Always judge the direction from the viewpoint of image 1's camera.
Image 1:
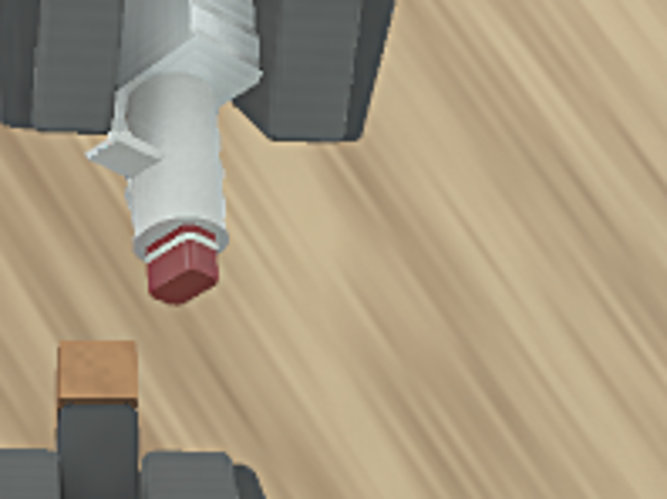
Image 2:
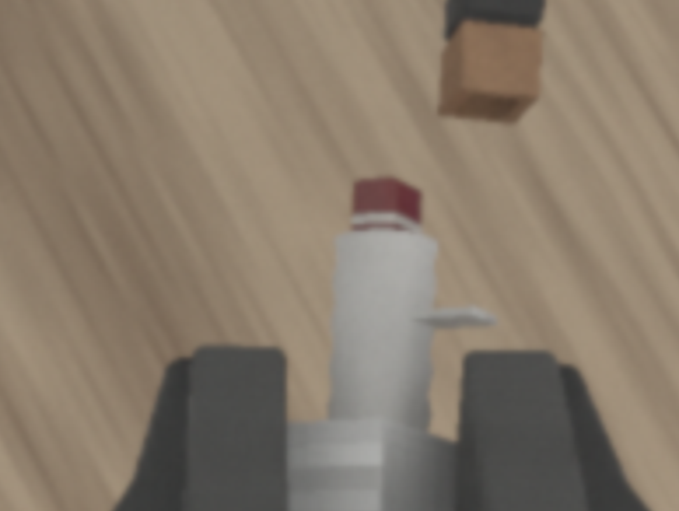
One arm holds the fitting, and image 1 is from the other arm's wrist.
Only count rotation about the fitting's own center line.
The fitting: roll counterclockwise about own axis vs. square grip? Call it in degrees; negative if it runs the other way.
-31

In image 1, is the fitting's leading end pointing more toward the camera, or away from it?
Toward
